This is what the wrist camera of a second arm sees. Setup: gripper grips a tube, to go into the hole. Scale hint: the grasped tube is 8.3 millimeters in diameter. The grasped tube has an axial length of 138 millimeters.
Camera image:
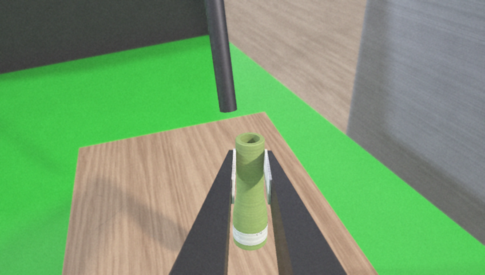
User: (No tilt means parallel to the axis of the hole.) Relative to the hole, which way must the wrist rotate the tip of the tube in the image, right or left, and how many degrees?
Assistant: Left, 6 degrees
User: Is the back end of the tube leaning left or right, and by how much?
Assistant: Left, 6°
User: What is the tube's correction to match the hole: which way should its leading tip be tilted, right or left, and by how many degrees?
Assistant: Left, 6 degrees
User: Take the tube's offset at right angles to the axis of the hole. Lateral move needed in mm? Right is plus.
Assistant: 10.2 mm
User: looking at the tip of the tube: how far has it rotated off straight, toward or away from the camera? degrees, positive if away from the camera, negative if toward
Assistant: -7°
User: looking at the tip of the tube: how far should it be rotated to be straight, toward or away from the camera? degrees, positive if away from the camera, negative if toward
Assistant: +7°
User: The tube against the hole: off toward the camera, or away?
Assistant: toward the camera
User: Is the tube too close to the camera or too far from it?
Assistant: Too close
